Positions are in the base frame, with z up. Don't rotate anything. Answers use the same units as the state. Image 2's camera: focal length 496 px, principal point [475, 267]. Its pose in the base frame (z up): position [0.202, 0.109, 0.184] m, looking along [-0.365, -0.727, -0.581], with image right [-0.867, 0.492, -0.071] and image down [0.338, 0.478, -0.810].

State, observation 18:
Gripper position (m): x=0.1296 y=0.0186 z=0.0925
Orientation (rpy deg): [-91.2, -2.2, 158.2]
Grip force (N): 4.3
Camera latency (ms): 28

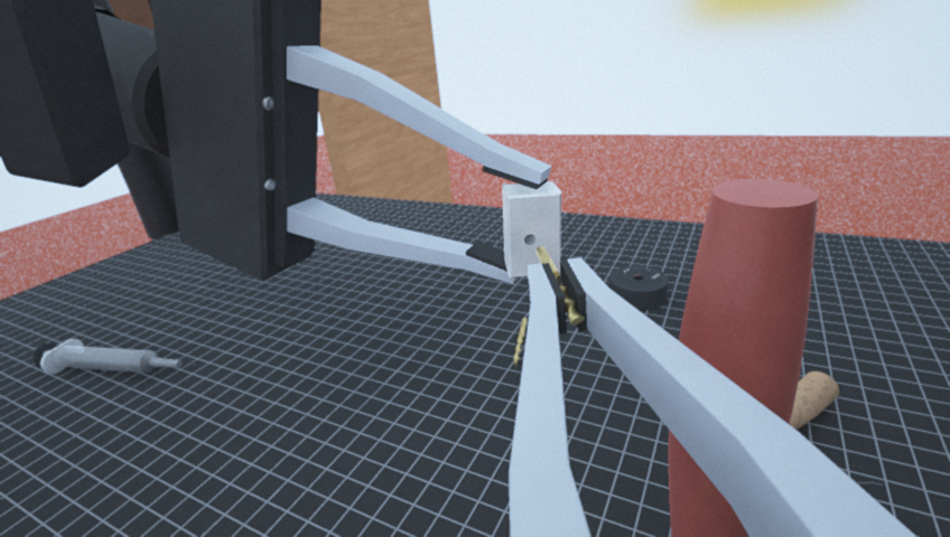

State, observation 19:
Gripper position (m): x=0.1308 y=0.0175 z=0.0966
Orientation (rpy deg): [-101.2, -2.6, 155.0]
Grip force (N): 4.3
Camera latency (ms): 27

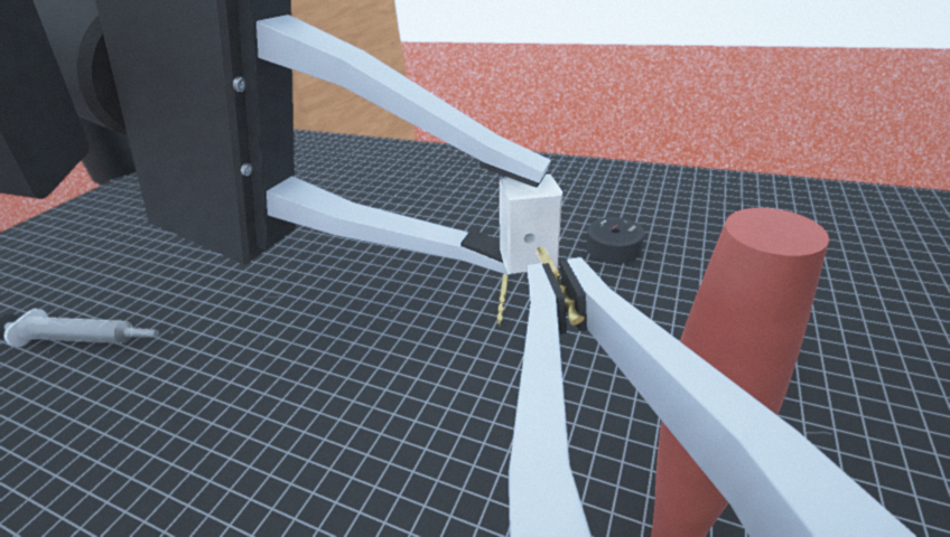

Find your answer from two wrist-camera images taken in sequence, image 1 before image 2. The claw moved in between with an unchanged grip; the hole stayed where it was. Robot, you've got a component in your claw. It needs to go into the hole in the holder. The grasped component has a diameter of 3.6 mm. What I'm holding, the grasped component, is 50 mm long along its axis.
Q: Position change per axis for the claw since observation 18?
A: x=0.0012 y=-0.0011 z=0.0041
